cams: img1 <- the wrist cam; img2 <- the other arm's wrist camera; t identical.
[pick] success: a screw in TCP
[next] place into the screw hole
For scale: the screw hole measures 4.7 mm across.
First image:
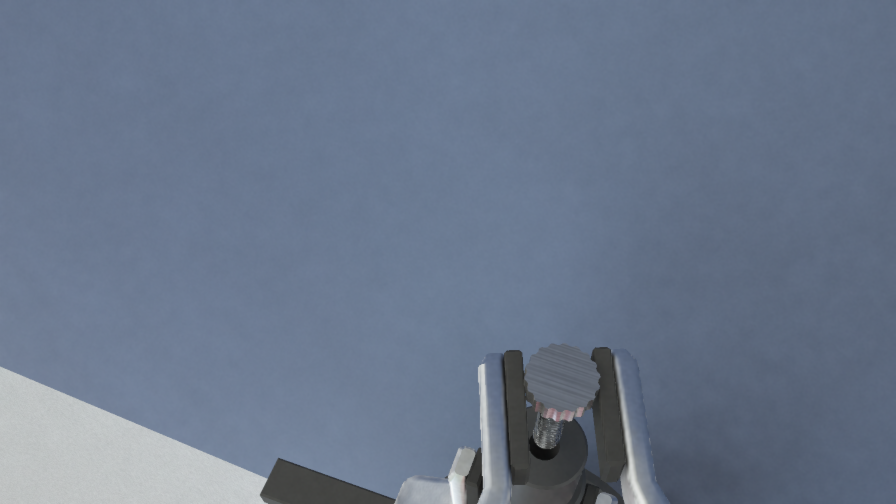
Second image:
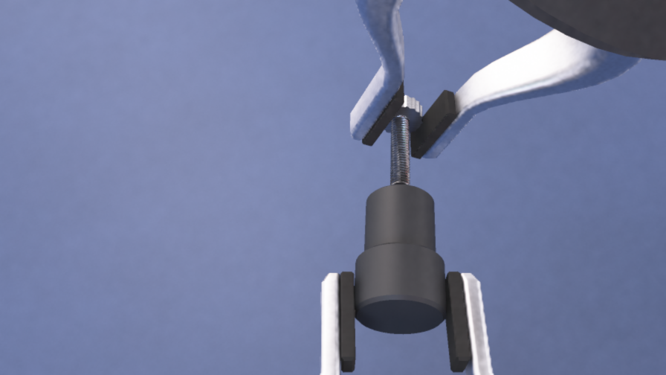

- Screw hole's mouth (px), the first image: (544, 445)
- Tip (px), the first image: (546, 436)
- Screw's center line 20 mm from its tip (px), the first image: (562, 377)
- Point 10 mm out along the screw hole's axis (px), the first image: (551, 419)
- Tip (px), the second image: (400, 187)
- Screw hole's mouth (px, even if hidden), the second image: (400, 202)
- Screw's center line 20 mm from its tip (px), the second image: (400, 111)
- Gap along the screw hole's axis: 3.4 mm
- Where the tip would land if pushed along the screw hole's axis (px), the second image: (399, 202)
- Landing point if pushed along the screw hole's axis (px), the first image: (544, 445)
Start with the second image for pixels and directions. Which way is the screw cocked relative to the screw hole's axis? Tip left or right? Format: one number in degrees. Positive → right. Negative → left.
0
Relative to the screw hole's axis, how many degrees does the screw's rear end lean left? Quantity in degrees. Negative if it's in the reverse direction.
0
